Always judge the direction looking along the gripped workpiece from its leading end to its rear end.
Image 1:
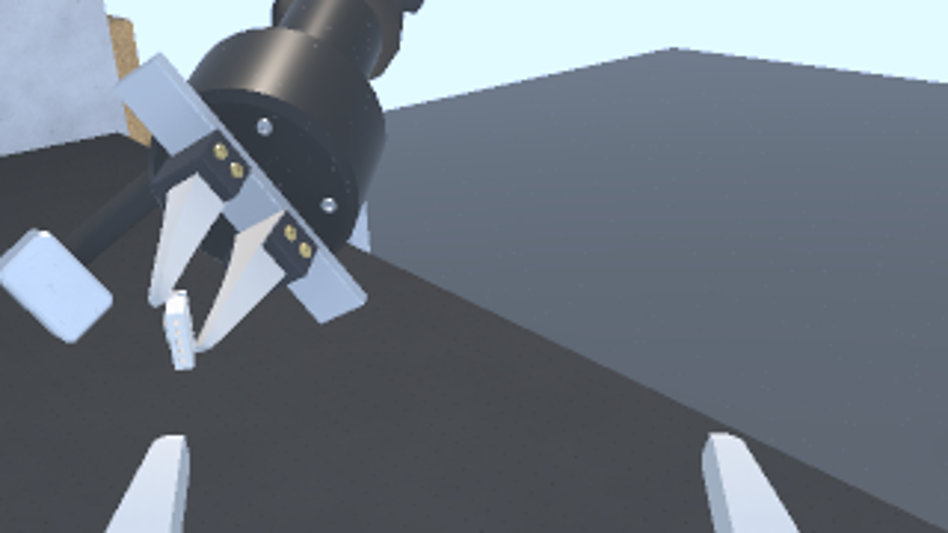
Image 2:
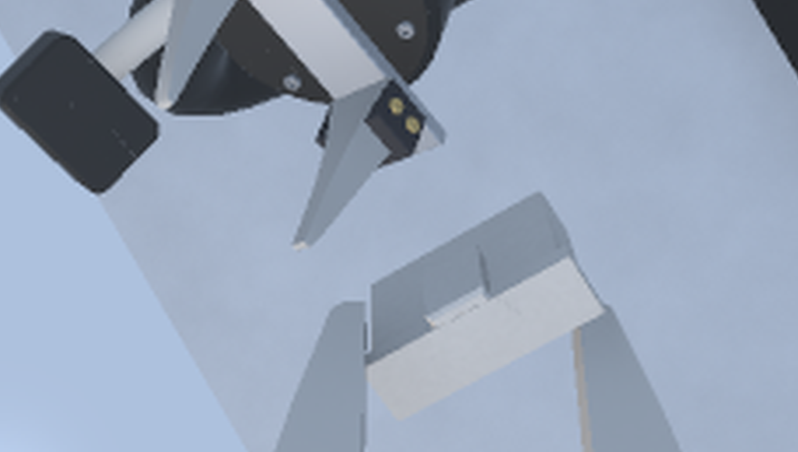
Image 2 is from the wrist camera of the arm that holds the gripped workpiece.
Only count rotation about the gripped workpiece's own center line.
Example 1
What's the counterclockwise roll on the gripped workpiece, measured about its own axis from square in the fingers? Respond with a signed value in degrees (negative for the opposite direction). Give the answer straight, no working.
-32
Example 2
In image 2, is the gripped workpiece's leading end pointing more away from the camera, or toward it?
away
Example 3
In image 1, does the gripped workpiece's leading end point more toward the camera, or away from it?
toward
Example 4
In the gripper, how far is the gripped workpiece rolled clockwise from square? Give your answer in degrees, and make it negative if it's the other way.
+32
